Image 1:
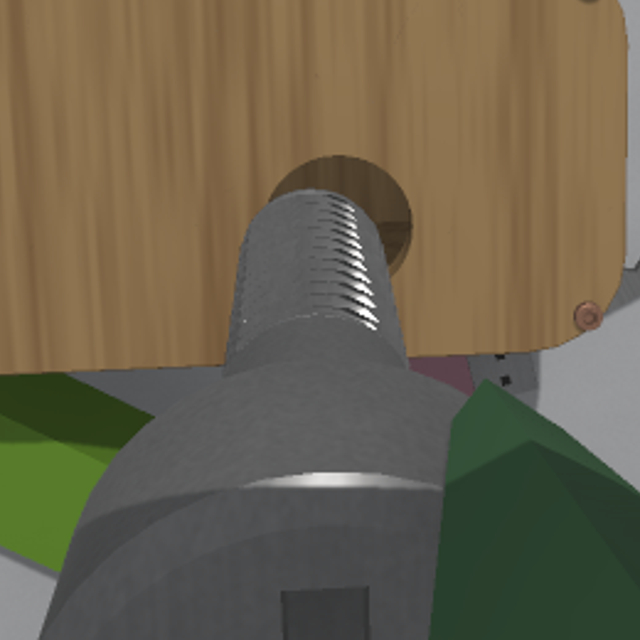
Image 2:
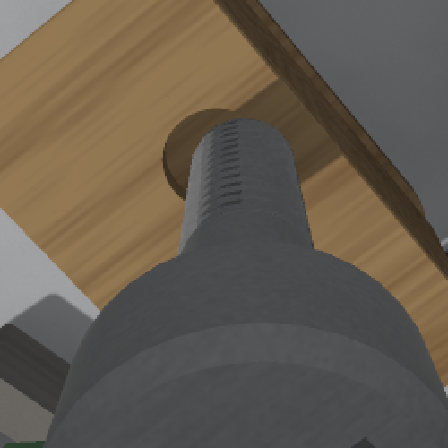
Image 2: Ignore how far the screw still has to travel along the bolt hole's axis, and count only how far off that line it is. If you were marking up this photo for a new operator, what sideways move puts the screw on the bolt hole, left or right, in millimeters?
Left, 5.0 mm
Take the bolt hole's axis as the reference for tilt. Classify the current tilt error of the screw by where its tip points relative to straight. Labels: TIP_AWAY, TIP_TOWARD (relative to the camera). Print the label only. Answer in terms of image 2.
TIP_AWAY
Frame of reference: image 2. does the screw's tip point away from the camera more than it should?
yes
